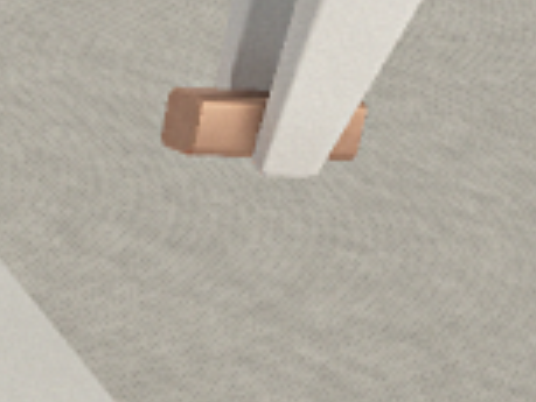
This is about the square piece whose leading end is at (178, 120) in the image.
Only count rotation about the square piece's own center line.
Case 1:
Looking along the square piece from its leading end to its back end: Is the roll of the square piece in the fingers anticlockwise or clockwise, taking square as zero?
Anticlockwise
